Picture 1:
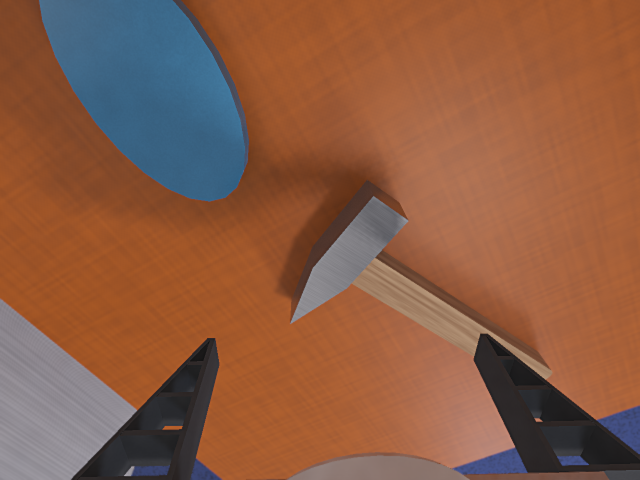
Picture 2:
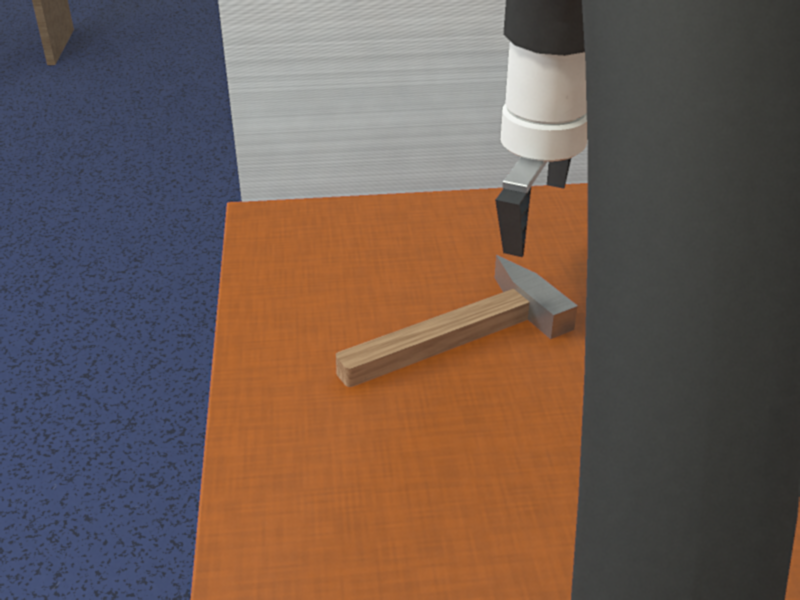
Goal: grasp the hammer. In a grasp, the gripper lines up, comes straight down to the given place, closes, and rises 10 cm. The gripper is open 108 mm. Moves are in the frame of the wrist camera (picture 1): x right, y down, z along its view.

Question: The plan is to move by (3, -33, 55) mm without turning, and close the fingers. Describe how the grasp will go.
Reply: It's held firmly, and lifts cleanly.

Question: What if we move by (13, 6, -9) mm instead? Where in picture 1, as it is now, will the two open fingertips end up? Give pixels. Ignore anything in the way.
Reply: (243, 374) and (518, 369)

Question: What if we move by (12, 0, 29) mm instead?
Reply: (258, 334) and (477, 330)
